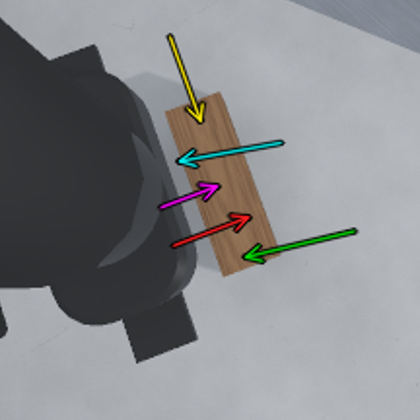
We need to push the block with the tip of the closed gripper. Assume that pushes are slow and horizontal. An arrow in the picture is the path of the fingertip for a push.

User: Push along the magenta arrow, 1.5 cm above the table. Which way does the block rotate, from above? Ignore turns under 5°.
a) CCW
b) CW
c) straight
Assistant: c
